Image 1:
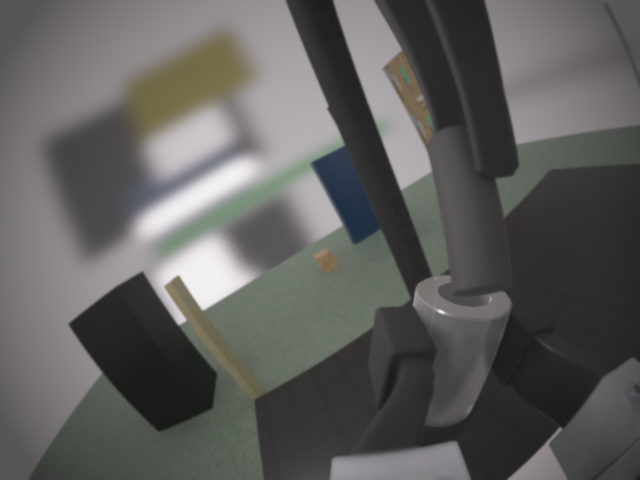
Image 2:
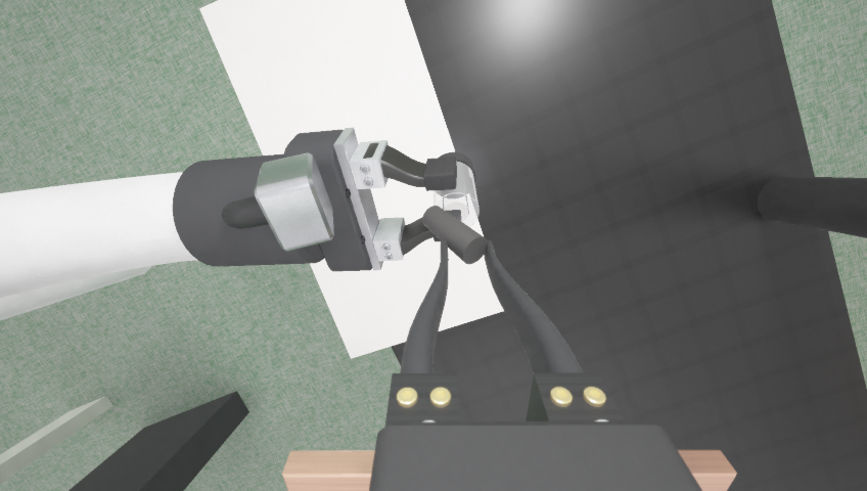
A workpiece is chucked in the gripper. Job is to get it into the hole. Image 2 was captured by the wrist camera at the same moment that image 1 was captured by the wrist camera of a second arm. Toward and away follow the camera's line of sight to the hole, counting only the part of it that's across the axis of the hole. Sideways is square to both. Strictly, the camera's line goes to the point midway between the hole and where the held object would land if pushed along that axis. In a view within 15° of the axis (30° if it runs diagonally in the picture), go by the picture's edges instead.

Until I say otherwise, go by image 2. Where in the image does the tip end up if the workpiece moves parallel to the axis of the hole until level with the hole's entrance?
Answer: [432, 209]

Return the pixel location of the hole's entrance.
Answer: [456, 213]

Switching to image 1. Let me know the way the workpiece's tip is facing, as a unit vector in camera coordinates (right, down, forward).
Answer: [-0.05, 0.94, -0.35]

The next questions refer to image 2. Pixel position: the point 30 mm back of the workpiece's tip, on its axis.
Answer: [466, 243]

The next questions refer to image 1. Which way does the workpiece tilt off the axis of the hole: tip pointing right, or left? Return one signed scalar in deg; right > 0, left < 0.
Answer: 17

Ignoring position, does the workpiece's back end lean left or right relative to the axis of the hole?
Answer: left

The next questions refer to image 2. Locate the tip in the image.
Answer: [432, 216]

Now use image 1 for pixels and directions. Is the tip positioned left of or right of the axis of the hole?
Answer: right

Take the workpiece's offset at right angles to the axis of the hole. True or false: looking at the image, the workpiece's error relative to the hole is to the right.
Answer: True

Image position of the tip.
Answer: [482, 291]

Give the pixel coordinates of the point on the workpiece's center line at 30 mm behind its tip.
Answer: [461, 167]

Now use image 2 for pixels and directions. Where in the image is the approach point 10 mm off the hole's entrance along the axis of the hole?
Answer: [457, 223]

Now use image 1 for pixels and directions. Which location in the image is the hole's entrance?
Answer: [464, 293]

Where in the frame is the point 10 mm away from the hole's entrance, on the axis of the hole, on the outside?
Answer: [471, 256]

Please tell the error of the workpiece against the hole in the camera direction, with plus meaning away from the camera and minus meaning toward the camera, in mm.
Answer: -13 mm

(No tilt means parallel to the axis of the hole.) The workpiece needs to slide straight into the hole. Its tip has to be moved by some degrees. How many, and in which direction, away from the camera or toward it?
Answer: 31 degrees, away from the camera.

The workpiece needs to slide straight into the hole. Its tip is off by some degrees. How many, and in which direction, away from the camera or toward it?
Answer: 31 degrees, toward the camera.

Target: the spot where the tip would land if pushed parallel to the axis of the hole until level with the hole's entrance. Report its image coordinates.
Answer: [475, 320]
